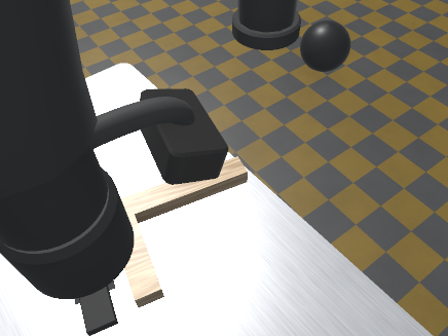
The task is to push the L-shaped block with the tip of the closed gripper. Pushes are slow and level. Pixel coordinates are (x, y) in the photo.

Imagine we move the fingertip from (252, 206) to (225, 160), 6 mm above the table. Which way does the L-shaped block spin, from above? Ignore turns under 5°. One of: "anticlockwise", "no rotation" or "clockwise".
anticlockwise
